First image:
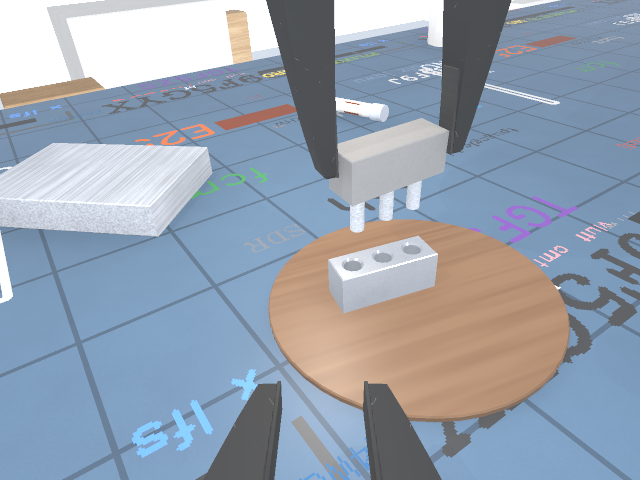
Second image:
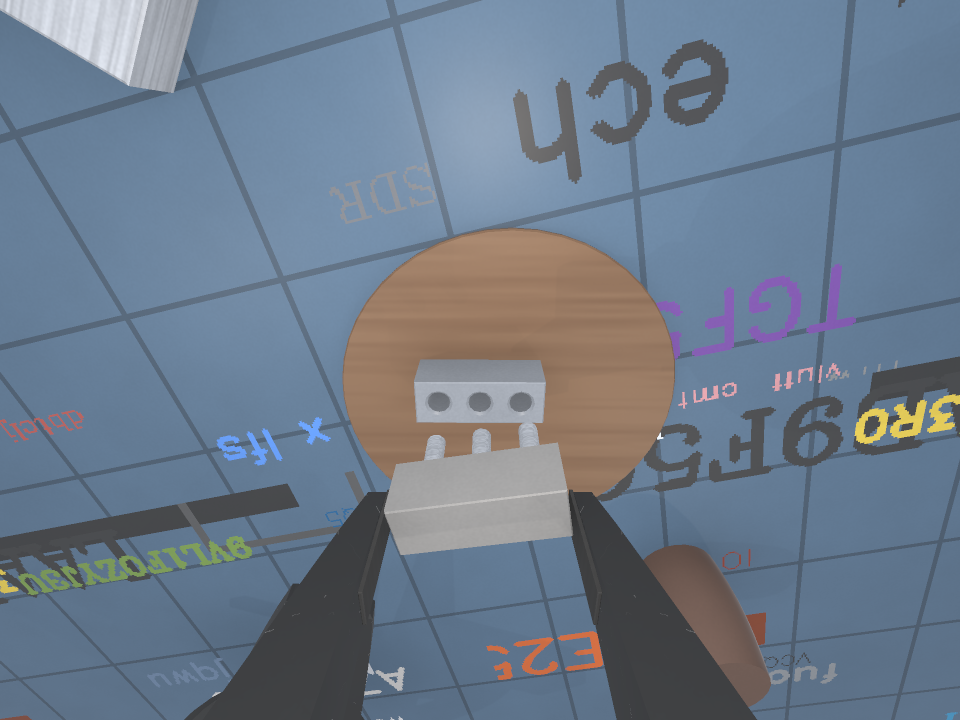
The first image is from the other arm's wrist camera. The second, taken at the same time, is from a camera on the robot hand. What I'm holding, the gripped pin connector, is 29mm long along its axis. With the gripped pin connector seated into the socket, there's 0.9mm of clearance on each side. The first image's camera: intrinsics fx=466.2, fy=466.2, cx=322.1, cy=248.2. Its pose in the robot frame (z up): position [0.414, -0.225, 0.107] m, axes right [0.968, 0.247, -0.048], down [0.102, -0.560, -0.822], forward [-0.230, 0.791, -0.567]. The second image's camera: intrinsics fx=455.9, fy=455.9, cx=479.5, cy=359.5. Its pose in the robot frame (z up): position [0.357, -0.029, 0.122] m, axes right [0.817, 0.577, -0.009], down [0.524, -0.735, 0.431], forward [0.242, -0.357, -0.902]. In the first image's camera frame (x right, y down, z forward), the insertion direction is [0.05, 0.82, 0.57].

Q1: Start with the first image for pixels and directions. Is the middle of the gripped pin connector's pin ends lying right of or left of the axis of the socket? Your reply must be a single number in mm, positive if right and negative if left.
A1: 1
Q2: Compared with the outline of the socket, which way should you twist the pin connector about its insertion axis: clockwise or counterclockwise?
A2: Twist it clockwise.
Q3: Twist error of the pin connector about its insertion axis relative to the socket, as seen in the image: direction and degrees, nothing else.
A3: counterclockwise 10.6°
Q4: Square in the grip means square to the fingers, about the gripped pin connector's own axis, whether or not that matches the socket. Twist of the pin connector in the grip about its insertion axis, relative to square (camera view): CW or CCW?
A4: CCW
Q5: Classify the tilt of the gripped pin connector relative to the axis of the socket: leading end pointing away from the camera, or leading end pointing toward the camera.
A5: Away
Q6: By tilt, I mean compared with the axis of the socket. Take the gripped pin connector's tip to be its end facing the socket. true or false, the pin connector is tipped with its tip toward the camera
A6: false
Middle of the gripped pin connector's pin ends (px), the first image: [385, 217]
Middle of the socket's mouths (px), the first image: [382, 256]
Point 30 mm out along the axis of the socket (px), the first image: [385, 181]
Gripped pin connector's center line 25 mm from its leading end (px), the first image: [389, 150]
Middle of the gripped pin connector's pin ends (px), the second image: [481, 435]
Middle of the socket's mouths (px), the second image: [479, 403]
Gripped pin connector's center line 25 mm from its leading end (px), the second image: [479, 509]
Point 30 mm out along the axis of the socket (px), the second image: [478, 470]
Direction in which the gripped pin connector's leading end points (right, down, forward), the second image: [0.02, -0.48, 0.88]
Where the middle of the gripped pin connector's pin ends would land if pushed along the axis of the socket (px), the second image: [482, 403]
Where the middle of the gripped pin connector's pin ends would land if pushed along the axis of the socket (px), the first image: [384, 255]
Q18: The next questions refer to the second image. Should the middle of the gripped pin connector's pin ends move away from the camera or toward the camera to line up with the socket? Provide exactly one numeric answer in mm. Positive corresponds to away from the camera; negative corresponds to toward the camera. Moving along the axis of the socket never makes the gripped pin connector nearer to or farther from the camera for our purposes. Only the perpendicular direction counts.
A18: 0
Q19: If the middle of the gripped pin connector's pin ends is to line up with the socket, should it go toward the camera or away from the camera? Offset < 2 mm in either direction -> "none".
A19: none
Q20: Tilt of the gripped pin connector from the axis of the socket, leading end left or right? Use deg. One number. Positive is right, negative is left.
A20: 0.5
